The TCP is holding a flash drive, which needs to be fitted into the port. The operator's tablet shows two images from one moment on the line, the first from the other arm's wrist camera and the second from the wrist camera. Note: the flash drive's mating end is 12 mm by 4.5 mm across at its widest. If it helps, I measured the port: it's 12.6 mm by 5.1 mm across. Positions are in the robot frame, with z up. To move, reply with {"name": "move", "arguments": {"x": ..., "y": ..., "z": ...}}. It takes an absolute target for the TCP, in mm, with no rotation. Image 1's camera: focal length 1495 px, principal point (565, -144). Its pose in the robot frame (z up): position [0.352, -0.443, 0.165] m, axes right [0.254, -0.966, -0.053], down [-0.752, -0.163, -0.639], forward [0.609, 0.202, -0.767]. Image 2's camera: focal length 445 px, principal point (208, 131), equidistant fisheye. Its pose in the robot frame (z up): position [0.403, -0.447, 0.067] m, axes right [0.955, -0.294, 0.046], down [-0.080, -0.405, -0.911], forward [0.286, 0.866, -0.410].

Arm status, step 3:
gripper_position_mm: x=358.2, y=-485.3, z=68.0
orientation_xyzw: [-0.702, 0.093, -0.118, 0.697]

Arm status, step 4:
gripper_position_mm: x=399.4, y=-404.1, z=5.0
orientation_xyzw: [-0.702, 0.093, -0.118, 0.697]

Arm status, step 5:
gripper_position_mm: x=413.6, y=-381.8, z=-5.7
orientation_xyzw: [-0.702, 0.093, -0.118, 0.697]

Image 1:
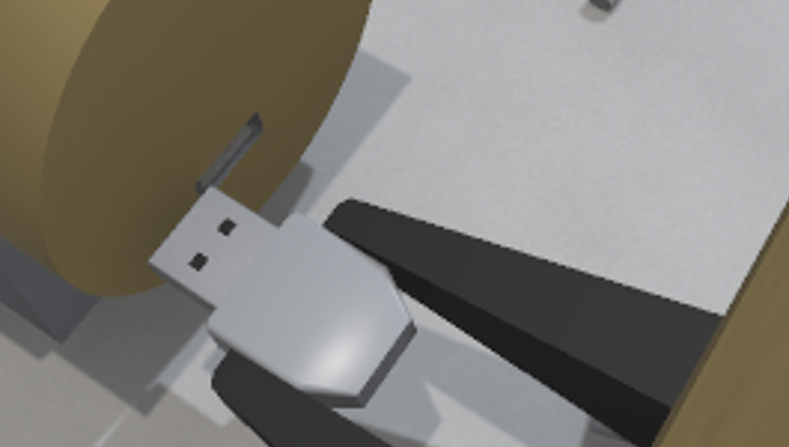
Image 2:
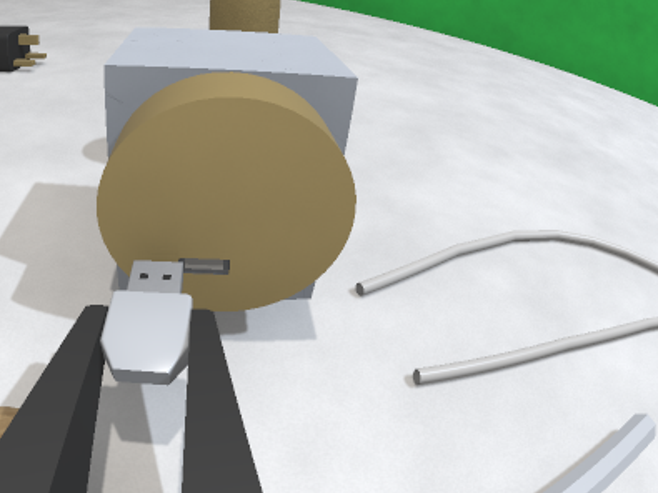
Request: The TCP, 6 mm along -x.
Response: {"name": "move", "arguments": {"x": 407.6, "y": -381.8, "z": -5.7}}
